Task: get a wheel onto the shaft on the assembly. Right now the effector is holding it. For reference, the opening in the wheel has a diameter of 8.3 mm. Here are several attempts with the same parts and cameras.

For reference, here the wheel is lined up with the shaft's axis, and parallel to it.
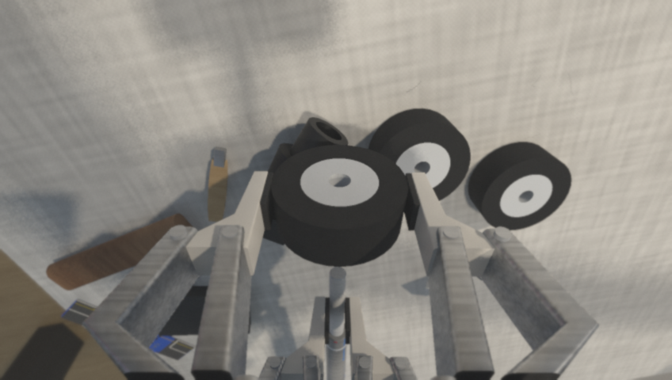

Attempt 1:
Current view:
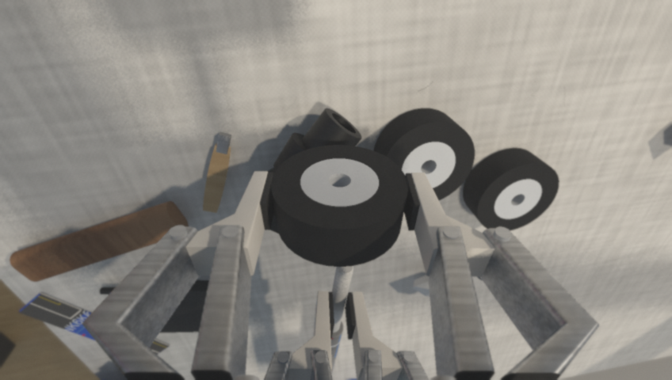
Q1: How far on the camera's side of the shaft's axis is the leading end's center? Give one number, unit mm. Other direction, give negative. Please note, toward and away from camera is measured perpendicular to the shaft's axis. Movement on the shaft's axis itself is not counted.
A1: 2
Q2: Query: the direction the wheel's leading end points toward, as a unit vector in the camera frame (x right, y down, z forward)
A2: [-0.01, 0.78, 0.63]

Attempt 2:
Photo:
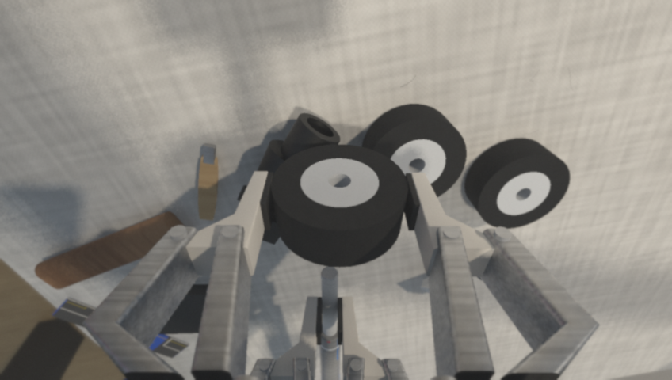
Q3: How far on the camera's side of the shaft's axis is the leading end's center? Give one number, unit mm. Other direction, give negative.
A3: -3
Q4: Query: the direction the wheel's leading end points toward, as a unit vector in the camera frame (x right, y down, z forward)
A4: [-0.01, 0.77, 0.64]

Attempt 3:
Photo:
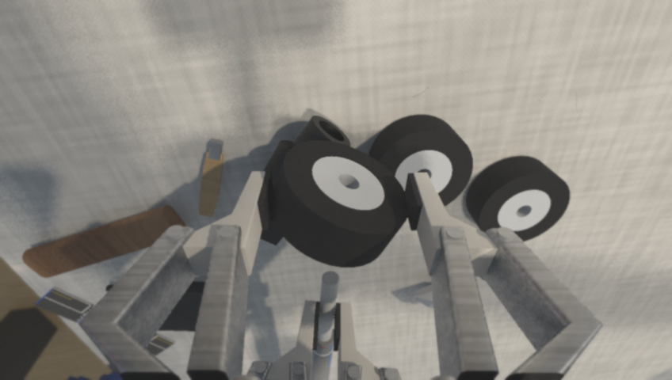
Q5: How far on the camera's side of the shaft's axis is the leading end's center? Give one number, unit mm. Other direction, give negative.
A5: -4
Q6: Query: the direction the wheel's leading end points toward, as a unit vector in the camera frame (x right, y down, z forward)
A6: [-0.37, 0.72, 0.59]

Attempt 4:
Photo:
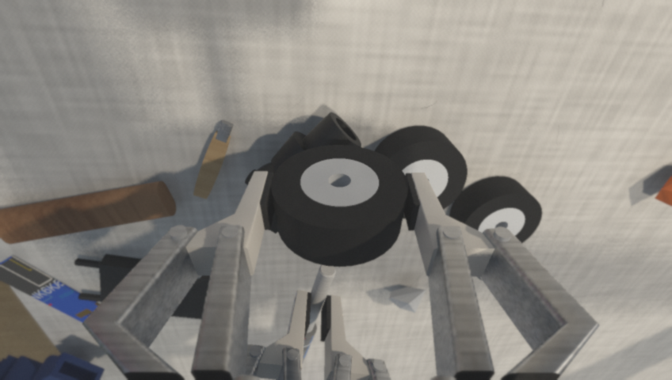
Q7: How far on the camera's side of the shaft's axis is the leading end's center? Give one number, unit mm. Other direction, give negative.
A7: 2
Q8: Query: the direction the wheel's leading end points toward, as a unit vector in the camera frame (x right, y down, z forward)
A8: [-0.01, 0.78, 0.63]
